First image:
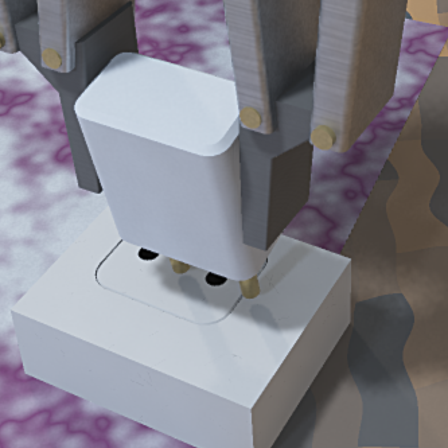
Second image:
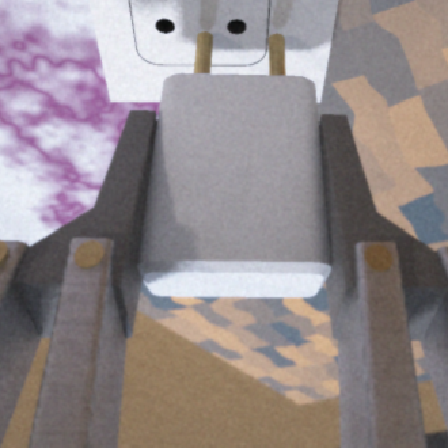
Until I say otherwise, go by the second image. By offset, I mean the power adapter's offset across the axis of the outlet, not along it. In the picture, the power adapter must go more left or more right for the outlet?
More left

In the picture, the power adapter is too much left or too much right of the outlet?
Too much right

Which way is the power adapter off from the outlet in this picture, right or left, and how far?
Right, 10.7 mm

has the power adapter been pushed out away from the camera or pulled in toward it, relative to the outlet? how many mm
pushed out away from the camera, 1.5 mm

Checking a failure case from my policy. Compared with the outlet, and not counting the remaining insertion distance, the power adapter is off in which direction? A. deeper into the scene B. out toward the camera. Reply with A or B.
A

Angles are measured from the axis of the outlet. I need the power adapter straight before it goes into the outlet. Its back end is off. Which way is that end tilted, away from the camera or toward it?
Away from the camera.
